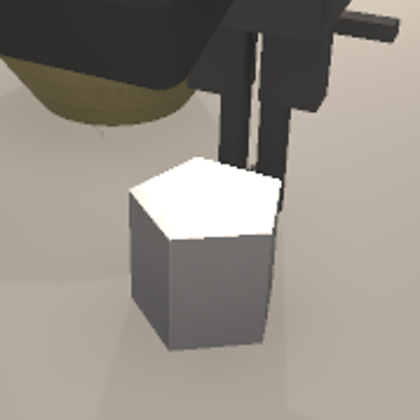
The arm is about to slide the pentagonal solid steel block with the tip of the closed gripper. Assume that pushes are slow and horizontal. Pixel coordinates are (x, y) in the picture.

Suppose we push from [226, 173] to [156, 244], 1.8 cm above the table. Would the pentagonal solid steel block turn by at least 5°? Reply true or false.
true
